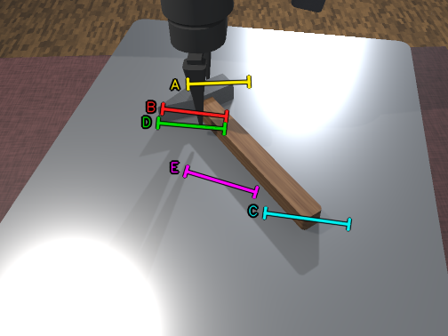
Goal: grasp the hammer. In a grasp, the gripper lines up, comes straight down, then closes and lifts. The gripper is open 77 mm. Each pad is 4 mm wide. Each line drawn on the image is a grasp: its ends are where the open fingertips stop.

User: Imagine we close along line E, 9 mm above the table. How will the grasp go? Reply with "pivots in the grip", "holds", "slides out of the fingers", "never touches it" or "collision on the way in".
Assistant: never touches it
